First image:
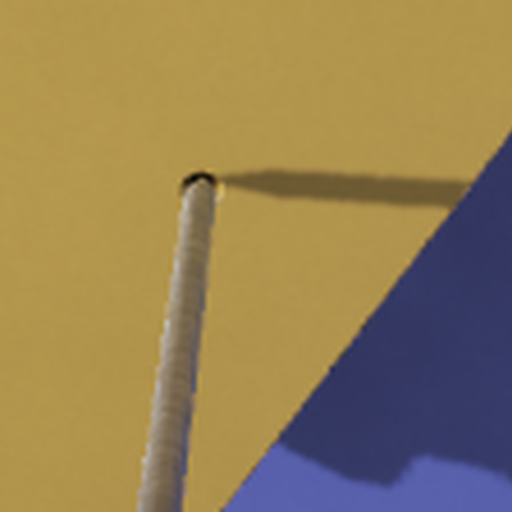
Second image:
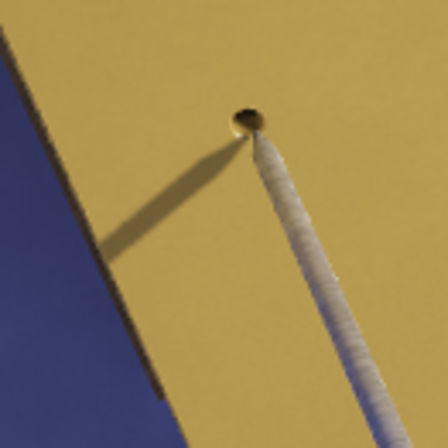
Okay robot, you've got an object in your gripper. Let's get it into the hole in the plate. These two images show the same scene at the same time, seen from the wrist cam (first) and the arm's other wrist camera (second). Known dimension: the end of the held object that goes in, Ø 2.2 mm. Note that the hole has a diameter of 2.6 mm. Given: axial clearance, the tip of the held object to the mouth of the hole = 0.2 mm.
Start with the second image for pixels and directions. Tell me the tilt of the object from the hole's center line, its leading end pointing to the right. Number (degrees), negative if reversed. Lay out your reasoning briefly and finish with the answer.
Leading end at (255,131)
30 mm back along its center line: (359,366)
If it were straight, that would be at (287,358)
The difference has a component of 70.0 px to the right
At about 14.03 px/mm, that's 70.0 / 14.03 = 5.0 mm
Its back end leans asin(5.0 / 30) = 10° that way, so its leading end points to the left
Answer: -10

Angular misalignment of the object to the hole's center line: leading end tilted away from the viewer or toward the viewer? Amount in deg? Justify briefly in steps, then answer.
Leading end at (255,131)
30 mm back along its center line: (359,366)
If it were straight, that would be at (287,358)
The difference has a component of 22.5 px away from the viewer
At about 10.63 px/mm, that's 22.5 / 10.63 = 2.1 mm
Its back end leans asin(2.1 / 30) = 4° that way, so its leading end points toward the viewer
Answer: 4 degrees toward

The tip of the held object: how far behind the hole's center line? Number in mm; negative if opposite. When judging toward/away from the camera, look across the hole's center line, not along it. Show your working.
The second image: leading end at (255,131), hole at (247,124)
The first image: leading end at (202,180), hole at (202,189)
Let g be the gap along the axis, d the offset away from the second image's camera, and s the offset to the right in the second image
s ≈ 0.5 mm
In the second image it looks 0.7 mm out along the axis: 0.53 g + 0.85 d = 0.7
In the first image it looks -0.7 mm out along the axis: 0.5 g - 0.62 d - 0.61 s = -0.7
Solving: g = 0.1 mm, d = 0.7 mm
Answer: 0.7
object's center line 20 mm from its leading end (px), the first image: (188,291)
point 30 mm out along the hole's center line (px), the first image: (220,445)
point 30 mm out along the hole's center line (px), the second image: (278,350)
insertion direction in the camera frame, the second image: [-0.16, -0.61, 0.78]
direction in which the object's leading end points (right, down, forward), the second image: [-0.33, -0.63, 0.70]
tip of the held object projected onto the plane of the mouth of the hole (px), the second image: (254,130)
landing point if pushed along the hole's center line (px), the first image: (202,178)

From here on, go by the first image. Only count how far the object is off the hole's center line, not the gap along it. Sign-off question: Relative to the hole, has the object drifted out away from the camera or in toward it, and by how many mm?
In toward the camera, 0.9 mm

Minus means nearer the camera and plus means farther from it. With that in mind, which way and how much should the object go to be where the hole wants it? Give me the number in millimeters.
+0.9 mm
